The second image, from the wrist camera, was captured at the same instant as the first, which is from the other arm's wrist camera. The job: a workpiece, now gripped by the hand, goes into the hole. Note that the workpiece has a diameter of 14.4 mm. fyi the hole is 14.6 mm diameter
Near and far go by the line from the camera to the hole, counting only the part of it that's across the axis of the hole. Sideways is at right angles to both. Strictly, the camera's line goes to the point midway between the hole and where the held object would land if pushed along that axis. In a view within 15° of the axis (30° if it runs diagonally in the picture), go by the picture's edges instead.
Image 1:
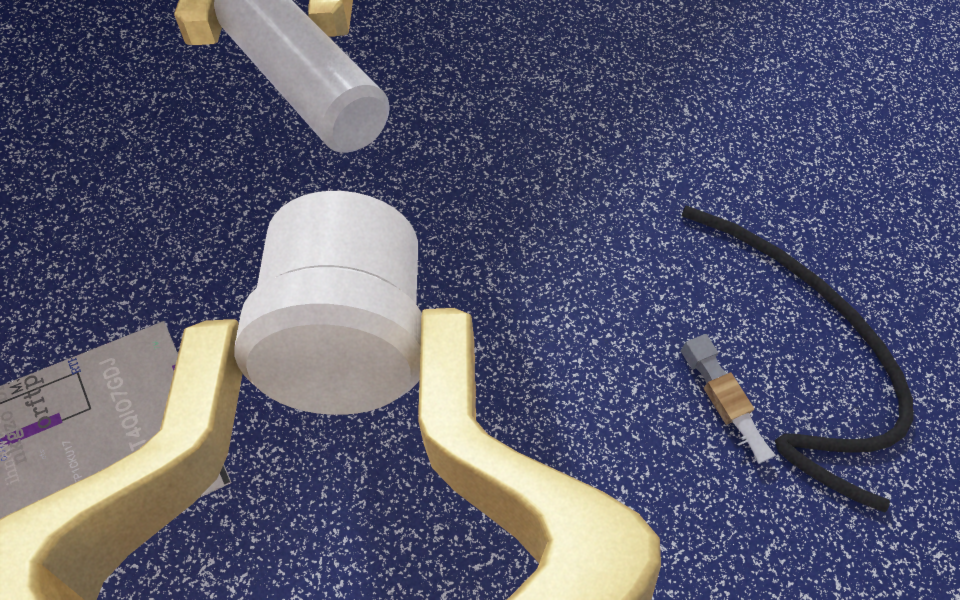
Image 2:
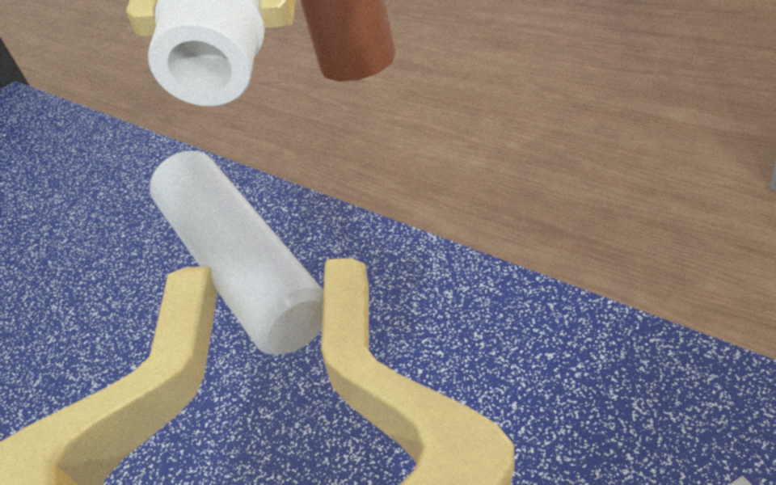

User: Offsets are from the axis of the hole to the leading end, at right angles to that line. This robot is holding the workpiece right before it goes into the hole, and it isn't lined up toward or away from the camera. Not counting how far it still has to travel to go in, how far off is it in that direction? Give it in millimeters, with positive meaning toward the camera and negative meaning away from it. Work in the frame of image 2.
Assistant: -3 mm

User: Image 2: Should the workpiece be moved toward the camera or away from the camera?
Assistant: toward the camera
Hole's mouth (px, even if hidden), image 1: (343, 242)

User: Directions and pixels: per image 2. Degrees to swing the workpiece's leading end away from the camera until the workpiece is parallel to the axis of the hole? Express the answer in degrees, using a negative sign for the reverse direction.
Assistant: -19

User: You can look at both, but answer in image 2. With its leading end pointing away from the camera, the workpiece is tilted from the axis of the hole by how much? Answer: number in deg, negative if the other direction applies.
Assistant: 19

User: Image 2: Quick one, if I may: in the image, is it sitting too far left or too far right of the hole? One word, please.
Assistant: right
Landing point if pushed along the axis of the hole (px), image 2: (204, 80)
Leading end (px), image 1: (360, 124)
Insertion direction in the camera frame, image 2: [-0.02, -0.77, 0.64]
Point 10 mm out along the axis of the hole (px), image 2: (193, 94)
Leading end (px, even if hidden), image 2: (181, 177)
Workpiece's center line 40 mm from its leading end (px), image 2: (274, 298)
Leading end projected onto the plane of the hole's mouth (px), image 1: (346, 257)
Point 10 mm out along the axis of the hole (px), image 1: (348, 197)

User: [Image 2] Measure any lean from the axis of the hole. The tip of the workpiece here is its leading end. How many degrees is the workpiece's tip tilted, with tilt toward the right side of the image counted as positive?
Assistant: -29°

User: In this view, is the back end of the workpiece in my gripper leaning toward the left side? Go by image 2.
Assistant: No
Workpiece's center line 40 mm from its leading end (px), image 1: (260, 18)
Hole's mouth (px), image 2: (199, 67)
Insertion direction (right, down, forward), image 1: [0.02, 0.78, -0.62]
